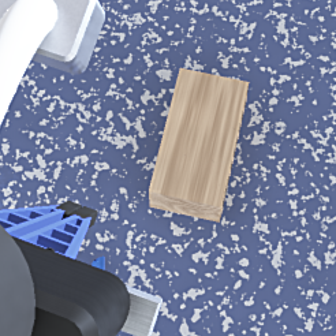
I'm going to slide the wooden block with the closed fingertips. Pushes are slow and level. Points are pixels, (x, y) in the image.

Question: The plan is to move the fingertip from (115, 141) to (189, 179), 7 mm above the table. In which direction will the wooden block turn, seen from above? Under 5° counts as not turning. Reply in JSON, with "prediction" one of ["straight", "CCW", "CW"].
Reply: {"prediction": "CCW"}

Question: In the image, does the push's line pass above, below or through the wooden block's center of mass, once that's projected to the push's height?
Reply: Below it
